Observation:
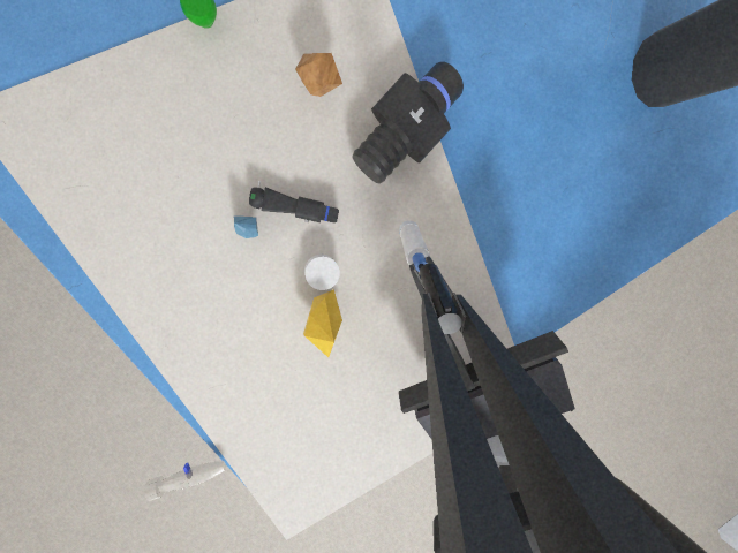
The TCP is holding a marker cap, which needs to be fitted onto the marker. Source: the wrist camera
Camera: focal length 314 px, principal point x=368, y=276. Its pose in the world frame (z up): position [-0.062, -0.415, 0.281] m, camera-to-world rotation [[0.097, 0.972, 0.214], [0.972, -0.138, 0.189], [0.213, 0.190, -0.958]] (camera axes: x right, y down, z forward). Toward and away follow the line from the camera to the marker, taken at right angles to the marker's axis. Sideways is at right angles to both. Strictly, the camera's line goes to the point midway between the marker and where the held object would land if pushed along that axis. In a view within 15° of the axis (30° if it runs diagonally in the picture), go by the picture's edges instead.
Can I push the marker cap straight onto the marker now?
Not yet. Move the marker cap 3.3 mm left and 0.9 mm to the far side. Then guide it straight on.
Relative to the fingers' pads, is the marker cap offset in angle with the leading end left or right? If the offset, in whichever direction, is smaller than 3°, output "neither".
neither
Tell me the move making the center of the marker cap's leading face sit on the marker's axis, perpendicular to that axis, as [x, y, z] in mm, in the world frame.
[1.8, -2.7, -1.2]
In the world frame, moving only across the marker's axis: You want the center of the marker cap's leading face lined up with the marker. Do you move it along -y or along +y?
-y
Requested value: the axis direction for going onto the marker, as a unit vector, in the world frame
[-0.25, 0.23, -0.94]
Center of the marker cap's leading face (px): x=429, y=271
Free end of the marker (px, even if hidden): x=423, y=272
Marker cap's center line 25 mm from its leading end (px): x=437, y=293
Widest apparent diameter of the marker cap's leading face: 20 px
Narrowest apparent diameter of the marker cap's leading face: 17 px
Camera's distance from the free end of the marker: 18.8 cm
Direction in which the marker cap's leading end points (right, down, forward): [0.00, -0.46, 0.89]
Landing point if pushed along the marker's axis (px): x=428, y=269
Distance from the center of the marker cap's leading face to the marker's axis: 3.5 mm
